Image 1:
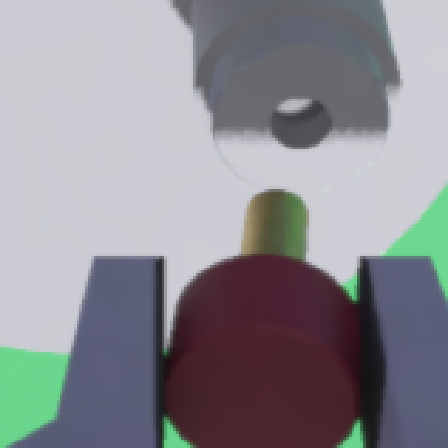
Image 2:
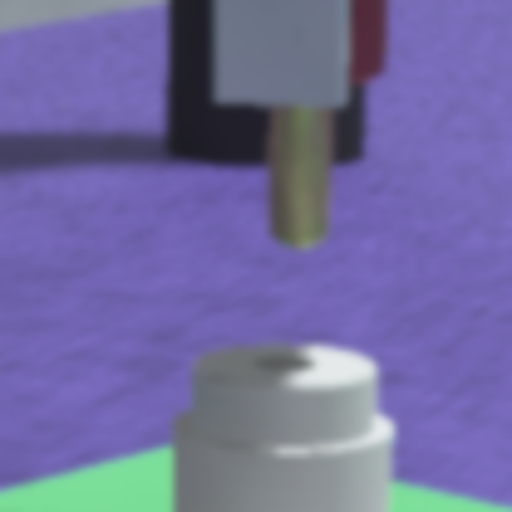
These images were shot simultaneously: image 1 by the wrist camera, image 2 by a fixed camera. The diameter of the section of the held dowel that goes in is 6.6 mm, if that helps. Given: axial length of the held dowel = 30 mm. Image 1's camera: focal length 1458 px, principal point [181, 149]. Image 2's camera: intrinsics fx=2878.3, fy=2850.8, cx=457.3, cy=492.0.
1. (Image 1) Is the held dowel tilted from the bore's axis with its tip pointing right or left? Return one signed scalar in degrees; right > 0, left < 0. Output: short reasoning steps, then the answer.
Tip at [277, 208]
20 mm back along its center line: [266, 331]
If it were straight, that would be at [289, 331]
The difference has a component of 23.1 px left
At about 10.73 px/mm, that's 23.1 / 10.73 = 2.2 mm
Its back end leans asin(2.2 / 20) = 6° that way, so its tip points right
Answer: 6
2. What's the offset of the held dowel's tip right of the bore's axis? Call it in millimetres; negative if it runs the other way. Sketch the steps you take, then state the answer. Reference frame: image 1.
Tip at [277, 208], bore at [300, 124]
Gap along the axis ≈ 14.3 mm
Pushed straight in, it lands at [270, 135]
Its miss has a component of 31.1 px left
Scale that way ≈ 8.9 px/mm
Offset = 31.1 / 8.9 = 3.5 mm
Answer: -3.5
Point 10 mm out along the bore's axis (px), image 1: [307, 173]
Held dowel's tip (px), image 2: [298, 242]
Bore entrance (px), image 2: [284, 363]
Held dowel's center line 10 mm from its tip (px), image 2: [300, 151]
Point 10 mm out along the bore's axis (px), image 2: [287, 274]
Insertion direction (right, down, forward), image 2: [-0.04, 0.96, 0.27]
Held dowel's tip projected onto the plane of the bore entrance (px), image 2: [295, 371]
